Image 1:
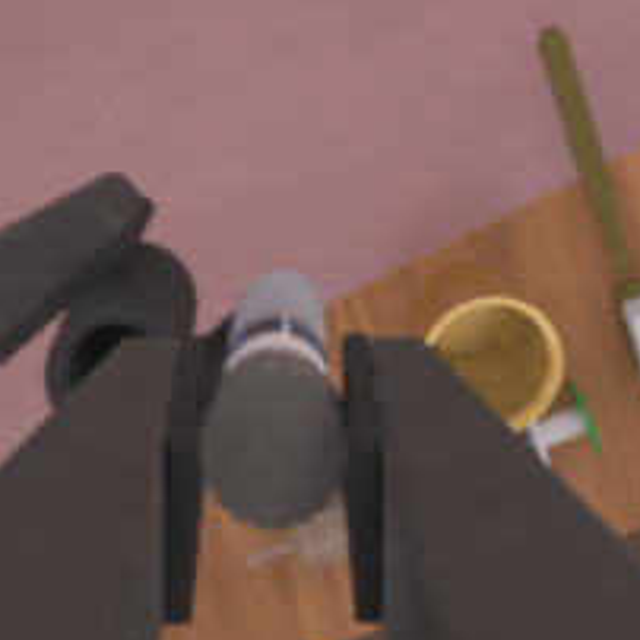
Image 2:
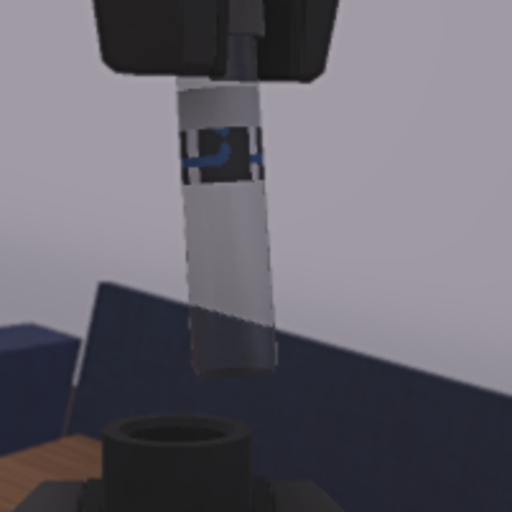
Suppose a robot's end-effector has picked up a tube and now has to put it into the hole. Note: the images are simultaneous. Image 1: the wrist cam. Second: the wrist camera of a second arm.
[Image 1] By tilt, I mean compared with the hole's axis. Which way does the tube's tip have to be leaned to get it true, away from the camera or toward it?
Toward
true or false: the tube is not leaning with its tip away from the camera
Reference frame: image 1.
false
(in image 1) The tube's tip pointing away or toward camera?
away
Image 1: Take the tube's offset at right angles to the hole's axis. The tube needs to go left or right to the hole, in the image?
Left
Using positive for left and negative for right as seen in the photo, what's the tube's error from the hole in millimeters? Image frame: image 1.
-16 mm
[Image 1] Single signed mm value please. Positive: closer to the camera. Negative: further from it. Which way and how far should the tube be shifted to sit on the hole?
-10
